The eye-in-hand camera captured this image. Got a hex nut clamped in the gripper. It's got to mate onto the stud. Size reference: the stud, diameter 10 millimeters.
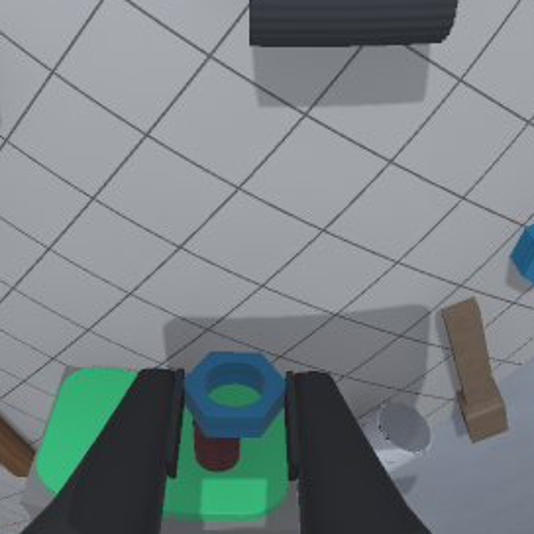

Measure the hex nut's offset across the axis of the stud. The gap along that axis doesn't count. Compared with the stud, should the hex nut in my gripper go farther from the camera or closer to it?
It should go farther from the camera.
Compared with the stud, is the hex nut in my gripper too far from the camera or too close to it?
It's too close to the camera.
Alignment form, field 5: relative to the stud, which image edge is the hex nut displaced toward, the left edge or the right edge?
Right edge
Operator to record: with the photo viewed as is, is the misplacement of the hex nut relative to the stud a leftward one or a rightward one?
Rightward
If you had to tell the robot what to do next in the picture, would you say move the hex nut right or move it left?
I'd say move it left.
